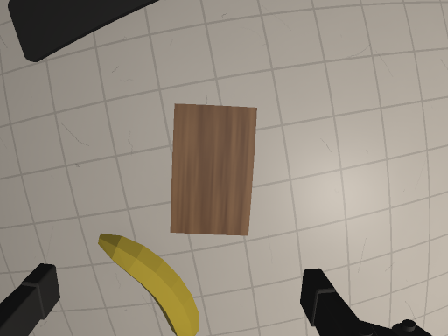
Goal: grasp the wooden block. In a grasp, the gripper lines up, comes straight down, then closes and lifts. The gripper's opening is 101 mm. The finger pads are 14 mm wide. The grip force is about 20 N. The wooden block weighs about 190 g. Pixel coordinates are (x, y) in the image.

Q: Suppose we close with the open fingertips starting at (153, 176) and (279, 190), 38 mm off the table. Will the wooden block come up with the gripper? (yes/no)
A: yes
